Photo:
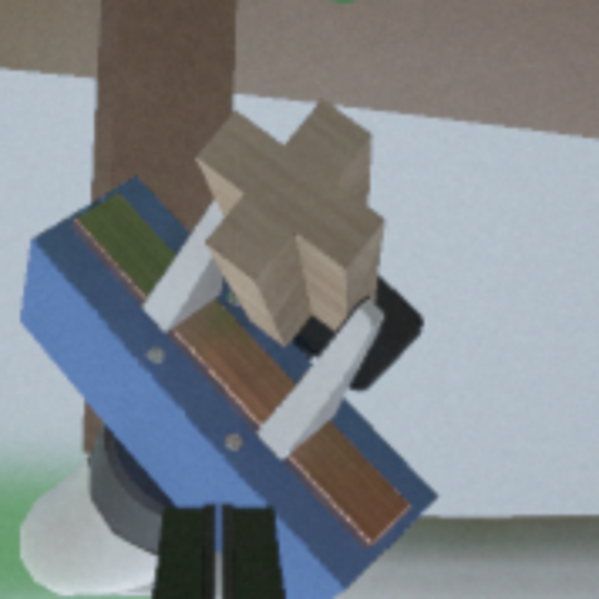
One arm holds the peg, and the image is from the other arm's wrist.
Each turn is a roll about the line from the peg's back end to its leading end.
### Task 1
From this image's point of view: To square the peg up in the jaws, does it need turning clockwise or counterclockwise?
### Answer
clockwise
